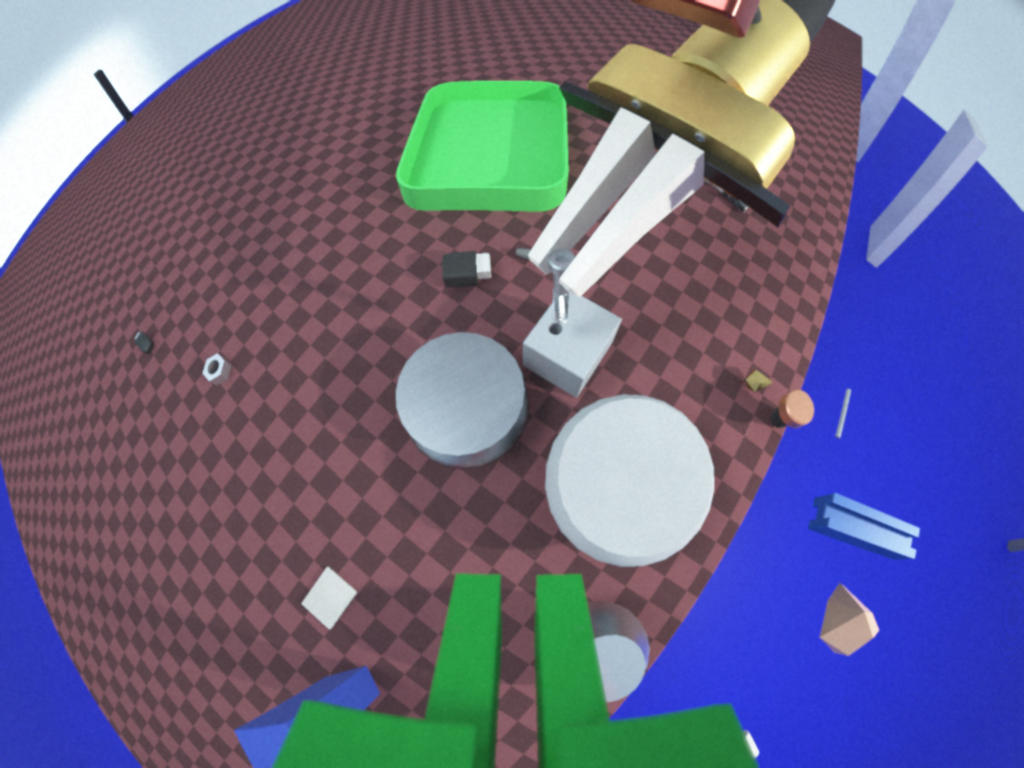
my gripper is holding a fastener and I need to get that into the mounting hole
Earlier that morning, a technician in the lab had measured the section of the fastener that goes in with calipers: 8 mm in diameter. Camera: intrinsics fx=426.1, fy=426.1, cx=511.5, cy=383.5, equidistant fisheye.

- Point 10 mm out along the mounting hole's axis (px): (556, 320)
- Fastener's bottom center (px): (559, 317)

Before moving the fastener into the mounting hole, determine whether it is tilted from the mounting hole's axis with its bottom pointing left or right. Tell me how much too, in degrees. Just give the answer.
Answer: Right, 3°
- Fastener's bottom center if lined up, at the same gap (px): (557, 312)

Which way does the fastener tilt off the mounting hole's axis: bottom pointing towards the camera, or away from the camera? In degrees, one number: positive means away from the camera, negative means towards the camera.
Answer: -3

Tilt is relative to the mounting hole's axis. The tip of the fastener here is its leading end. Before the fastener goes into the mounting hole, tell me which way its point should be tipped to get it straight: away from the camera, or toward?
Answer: Away
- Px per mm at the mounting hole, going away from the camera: 1.5
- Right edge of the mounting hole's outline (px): (562, 329)
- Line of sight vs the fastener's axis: 33°
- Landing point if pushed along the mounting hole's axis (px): (557, 334)

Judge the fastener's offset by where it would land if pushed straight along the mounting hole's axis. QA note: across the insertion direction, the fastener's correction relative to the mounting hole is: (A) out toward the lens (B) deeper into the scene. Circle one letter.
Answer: B
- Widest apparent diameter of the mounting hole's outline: 14 px
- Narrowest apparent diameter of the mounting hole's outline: 13 px
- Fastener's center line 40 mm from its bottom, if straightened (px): (566, 274)
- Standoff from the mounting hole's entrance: 18.9 mm
